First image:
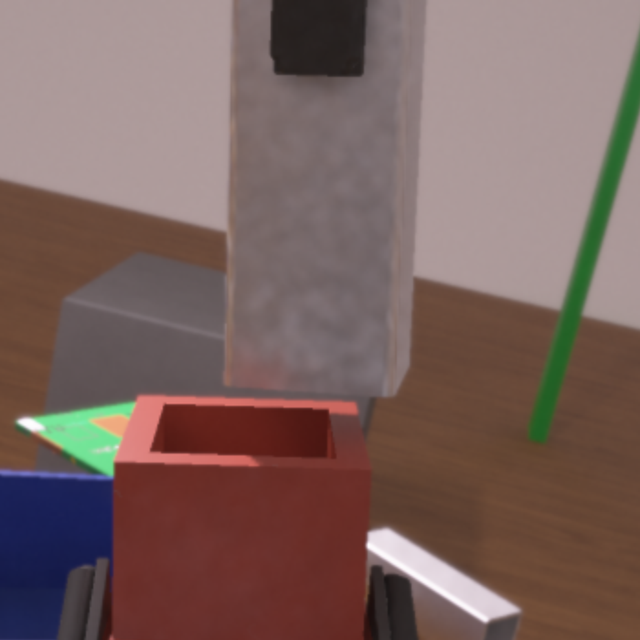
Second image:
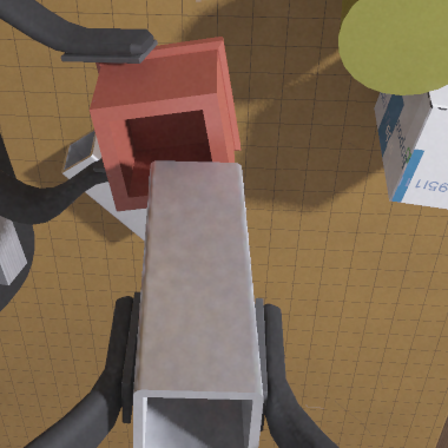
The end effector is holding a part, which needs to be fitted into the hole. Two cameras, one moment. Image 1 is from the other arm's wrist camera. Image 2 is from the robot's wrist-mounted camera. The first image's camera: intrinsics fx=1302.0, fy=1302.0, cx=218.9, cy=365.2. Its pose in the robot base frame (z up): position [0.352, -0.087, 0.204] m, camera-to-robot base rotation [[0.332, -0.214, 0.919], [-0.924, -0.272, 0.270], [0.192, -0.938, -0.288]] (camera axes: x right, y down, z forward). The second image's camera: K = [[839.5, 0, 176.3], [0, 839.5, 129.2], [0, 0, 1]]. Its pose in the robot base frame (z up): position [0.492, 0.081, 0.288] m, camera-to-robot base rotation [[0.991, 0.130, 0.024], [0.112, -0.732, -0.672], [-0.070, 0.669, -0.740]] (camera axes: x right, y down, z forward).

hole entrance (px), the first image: [244, 429]
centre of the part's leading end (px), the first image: [320, 374]
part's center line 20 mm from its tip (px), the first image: [325, 210]
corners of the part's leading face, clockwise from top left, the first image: [221, 386], [256, 354], [410, 364], [393, 398]
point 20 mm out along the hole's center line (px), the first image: [249, 262]
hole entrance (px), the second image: [164, 155]
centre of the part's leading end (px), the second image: [194, 199]
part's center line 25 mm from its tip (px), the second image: [195, 273]
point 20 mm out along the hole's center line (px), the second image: [158, 209]
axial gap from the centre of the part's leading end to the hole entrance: 5.6 mm
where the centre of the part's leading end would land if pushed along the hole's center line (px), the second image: [195, 184]
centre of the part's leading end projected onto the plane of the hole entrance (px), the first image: [318, 418]
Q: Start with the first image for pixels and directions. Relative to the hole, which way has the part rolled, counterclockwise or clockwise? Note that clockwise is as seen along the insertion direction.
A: clockwise
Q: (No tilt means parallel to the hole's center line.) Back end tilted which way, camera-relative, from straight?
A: Away from the camera.
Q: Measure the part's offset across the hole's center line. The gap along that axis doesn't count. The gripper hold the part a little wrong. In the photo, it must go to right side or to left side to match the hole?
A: Left side
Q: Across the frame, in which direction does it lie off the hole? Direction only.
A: right
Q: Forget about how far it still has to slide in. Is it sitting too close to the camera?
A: No
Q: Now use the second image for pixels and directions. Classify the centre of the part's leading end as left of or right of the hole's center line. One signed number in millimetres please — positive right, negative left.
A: 7.6
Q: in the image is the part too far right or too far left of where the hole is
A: too far right
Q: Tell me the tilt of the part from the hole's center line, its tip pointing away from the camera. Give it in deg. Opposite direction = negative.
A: 0.8
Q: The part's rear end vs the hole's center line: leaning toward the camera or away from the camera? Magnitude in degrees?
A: 0.8° toward
